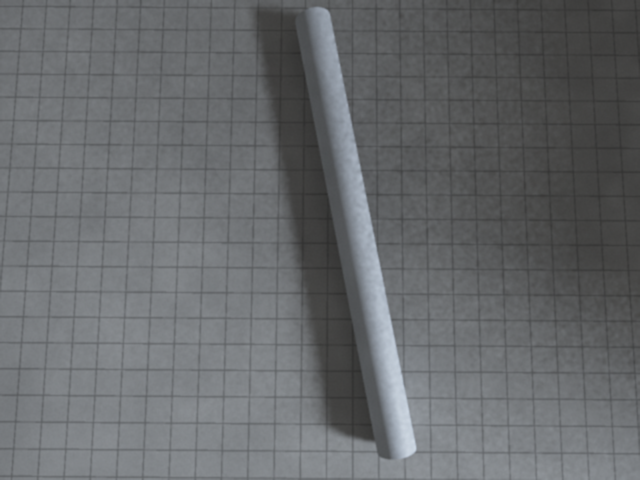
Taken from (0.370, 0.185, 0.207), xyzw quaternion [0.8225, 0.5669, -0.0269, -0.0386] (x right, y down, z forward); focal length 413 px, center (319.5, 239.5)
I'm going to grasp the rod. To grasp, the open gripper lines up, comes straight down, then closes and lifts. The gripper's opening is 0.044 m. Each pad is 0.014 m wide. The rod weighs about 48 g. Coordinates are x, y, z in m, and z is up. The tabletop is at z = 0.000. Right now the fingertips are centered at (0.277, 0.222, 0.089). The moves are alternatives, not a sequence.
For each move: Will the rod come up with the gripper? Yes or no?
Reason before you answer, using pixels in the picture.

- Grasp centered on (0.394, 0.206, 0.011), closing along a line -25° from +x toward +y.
Open fingertips: (376, 359) and (382, 264)
Their height above the table: 0.011 m
Way in: a finger hits the rod at (383, 374).
Answer: No

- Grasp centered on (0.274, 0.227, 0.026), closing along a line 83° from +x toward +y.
Open fingertips: (285, 62) and (378, 40)
Their height above the table: 0.026 m
Way in: clear.
Between the pads: nothing. They close 0.008 m short of it.
Answer: No

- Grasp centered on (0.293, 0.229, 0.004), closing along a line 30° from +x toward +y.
Open fingertips: (313, 81) and (380, 134)
Their height above the table: 0.004 m
Way in: a finger hits the rod at (321, 57).
Answer: No

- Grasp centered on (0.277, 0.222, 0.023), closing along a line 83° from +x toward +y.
Open fingertips: (277, 75) and (368, 52)
Their height above the table: 0.023 m
Way in: clear.
Between the pads: nothing. They close 0.005 m short of it.
Answer: No
